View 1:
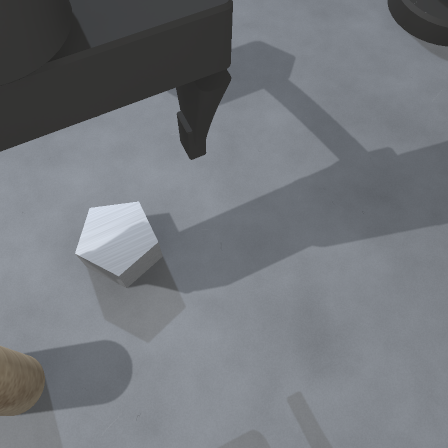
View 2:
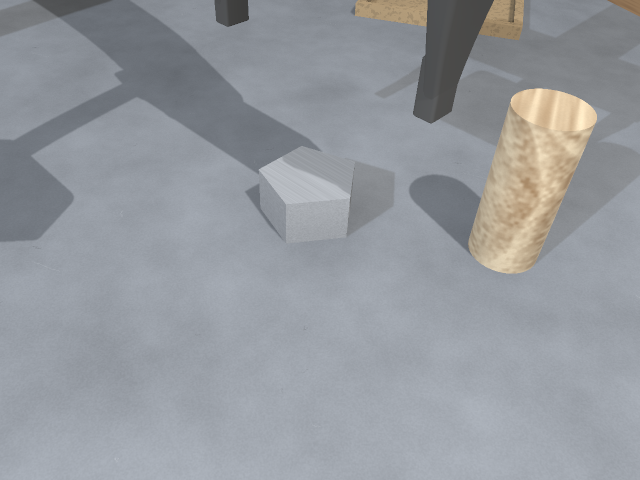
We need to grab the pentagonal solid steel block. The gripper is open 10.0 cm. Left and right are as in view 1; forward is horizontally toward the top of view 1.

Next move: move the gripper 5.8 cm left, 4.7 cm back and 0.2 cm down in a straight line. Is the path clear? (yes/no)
yes
